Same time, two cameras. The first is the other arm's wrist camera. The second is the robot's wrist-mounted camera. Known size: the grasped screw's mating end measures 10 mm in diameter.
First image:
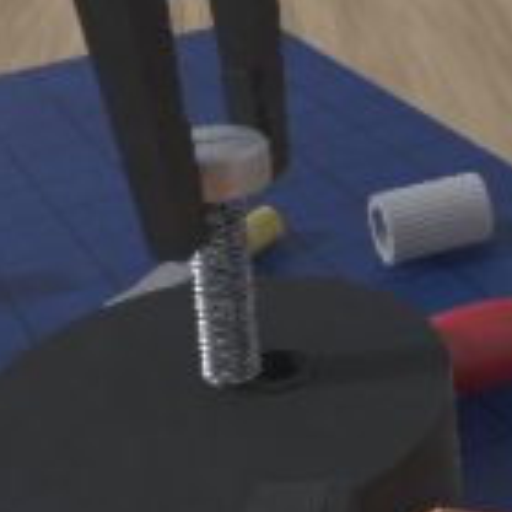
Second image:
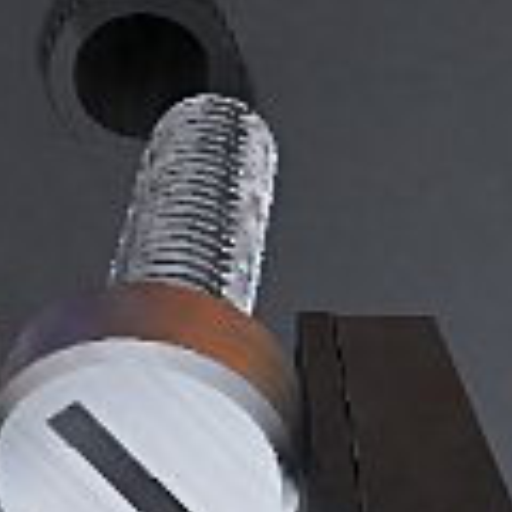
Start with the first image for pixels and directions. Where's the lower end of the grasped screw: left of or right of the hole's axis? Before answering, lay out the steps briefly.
Leading end at (232,373), hole at (276,364)
Gap along the axis ≈ 0.6 mm
Pushed straight in, it lands at (232,376)
Its miss has a component of 45.0 px left
Scale that way ≈ 5.73 px/mm
Offset = 45.0 / 5.73 = 7.9 mm
Final answer: left

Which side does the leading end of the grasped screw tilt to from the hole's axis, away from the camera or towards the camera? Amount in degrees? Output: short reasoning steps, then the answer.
Leading end at (232,373)
30 mm back along its center line: (218,215)
If it were straight, that would be at (209,221)
The difference has a component of 5.7 px away from the camera
At about 2.46 px/mm, that's 5.7 / 2.46 = 2.3 mm
Its rear end leans asin(2.3 / 30) = 4° that way, so its leading end points towards the camera
Final answer: towards, 4°

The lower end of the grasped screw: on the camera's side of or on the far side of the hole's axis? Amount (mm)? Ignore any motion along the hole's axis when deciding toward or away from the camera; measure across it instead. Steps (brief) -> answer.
The first image: leading end at (232,373), hole at (276,364)
The second image: leading end at (213,149), hole at (142,77)
Let g be the gap along the axis, d the offset away from the first image's camera, and s the offset to the right in the first image
s ≈ -7.9 mm
In the first image it looks -0.3 mm out along the axis: 0.86 g + 0.51 d + 0.01 s = -0.3
In the second image it looks 5.9 mm across the axis (right is positive): -0.78 d - 0.62 s = 5.9
Solving: g = 0.5 mm, d = -1.3 mm
Final answer: camera's side, 1.3 mm

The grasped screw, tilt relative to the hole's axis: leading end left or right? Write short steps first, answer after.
Leading end at (232,373)
30 mm back along its center line: (218,215)
If it were straight, that would be at (209,221)
The difference has a component of 9.5 px right
At about 6.02 px/mm, that's 9.5 / 6.02 = 1.6 mm
Its rear end leans asin(1.6 / 30) = 3° that way, so its leading end points left
Final answer: left
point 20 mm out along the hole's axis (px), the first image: (262,265)
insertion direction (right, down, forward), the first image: [0.06, 0.93, 0.37]
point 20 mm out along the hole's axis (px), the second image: (130,204)
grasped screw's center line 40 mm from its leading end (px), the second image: (143,451)
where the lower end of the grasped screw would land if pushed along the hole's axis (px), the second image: (213,146)

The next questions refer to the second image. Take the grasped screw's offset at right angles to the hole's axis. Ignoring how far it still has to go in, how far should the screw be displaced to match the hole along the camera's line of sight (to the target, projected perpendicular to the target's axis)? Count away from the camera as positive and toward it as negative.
-5.6 mm

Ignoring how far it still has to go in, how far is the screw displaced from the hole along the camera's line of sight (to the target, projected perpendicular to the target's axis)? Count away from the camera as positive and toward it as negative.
+5.6 mm
